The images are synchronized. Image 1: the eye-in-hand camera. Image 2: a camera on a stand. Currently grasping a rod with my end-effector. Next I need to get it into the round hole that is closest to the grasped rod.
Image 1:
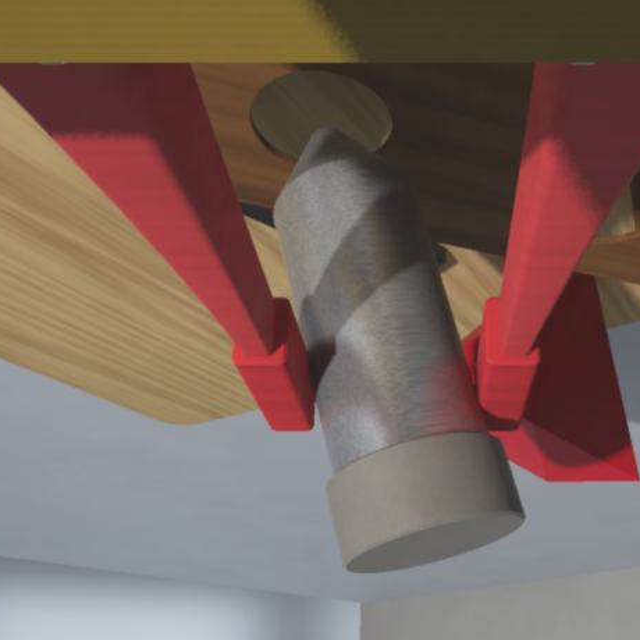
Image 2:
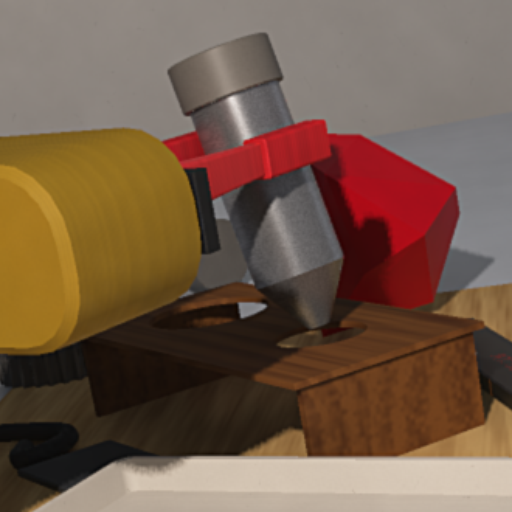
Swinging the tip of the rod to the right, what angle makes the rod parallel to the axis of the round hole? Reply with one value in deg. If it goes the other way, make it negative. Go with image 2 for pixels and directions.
-11

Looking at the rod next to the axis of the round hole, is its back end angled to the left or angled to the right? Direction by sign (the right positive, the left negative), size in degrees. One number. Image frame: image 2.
-11

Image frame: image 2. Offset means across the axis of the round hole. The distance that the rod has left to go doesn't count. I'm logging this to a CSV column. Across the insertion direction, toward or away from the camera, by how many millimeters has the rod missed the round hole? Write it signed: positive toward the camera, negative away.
-1.8

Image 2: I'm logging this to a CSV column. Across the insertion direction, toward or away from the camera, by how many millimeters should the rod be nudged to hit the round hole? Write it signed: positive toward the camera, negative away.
1.8

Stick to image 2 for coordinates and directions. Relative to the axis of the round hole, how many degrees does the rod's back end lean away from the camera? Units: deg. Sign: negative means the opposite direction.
10

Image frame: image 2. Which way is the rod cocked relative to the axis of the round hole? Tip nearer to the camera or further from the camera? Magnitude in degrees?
nearer, 10°

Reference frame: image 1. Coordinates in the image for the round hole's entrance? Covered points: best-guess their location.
(321, 125)

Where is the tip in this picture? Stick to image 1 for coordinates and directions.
(326, 139)

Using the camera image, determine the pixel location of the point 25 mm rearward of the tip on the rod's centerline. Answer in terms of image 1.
(352, 233)

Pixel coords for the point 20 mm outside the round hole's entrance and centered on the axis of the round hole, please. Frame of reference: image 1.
(317, 202)

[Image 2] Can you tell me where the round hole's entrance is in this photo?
(320, 334)

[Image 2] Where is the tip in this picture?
(319, 325)

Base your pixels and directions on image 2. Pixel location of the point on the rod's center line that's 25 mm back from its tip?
(292, 253)

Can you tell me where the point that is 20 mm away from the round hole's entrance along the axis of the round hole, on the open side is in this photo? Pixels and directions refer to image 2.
(310, 274)

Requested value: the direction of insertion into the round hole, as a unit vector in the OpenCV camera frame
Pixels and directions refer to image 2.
[0.15, 0.94, 0.30]

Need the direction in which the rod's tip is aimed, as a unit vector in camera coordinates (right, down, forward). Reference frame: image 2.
[0.35, 0.93, 0.13]

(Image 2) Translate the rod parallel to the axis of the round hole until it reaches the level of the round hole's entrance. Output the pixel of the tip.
(320, 332)

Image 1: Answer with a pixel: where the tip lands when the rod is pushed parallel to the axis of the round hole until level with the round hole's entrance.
(327, 130)
